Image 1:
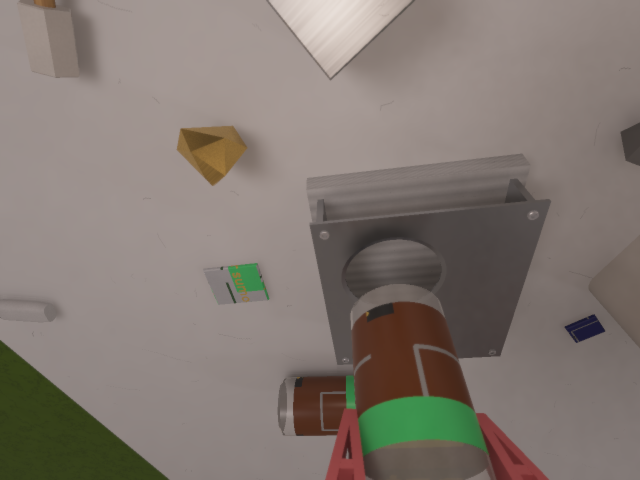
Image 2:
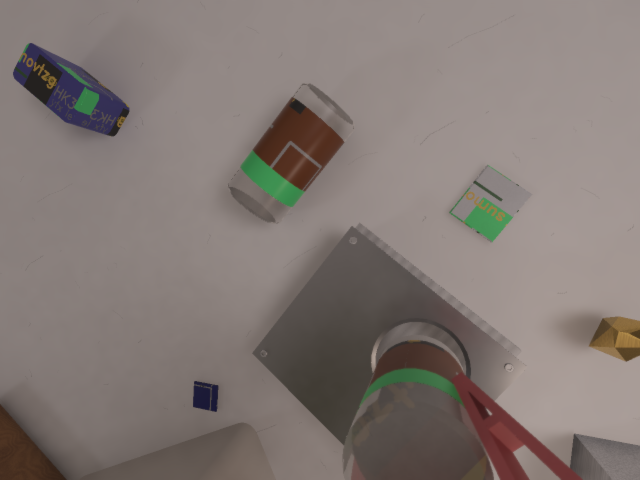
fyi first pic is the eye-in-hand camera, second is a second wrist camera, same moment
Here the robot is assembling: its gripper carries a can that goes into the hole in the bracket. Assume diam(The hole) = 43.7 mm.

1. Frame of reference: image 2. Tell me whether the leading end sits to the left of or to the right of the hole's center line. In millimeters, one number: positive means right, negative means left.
+0.4
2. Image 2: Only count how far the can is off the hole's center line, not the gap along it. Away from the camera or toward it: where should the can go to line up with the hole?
Away from it
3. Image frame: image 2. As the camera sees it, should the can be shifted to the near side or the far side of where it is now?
the far side
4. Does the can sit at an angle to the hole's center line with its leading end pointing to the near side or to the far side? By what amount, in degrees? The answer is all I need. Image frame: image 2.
0.1 deg to the far side
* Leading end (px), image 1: [394, 311]
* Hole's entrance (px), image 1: [393, 277]
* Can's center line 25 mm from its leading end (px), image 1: [404, 365]
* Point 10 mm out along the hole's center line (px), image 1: [396, 293]
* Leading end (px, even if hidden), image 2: [419, 376]
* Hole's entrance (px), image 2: [419, 366]
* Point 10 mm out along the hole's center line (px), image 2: [418, 373]
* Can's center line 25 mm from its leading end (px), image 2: [418, 400]
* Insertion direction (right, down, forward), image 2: [0.29, 0.01, 0.96]
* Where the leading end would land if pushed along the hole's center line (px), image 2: [420, 362]
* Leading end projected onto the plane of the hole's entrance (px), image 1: [389, 279]
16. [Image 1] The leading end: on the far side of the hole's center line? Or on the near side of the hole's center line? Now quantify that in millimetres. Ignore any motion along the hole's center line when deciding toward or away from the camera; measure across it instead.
0.6 mm to the far side
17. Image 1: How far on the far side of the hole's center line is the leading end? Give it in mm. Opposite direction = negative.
+0.6
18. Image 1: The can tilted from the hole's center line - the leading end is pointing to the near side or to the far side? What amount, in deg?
0.2 deg to the near side
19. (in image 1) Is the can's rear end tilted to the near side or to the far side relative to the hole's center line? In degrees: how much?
0.2 deg to the far side
